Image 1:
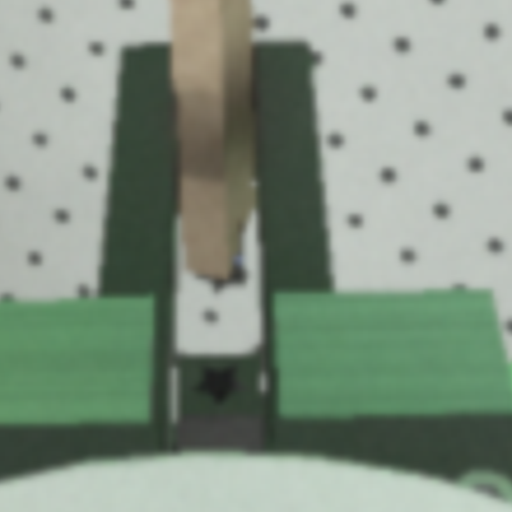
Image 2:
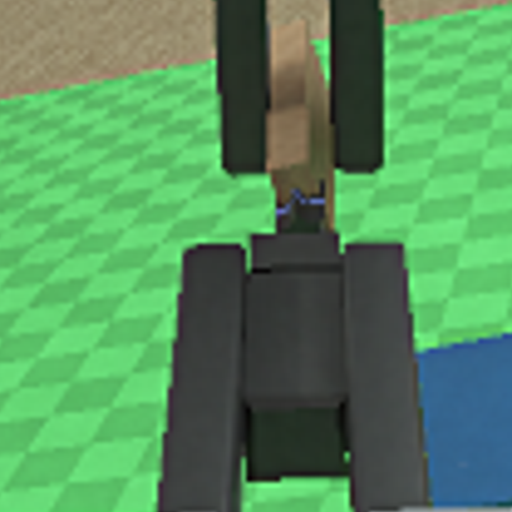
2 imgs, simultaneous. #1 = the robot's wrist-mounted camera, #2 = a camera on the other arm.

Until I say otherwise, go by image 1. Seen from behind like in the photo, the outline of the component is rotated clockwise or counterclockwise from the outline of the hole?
clockwise
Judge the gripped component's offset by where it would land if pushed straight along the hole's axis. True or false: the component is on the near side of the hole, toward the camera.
False
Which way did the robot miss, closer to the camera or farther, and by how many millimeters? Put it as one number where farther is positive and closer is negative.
+3 mm
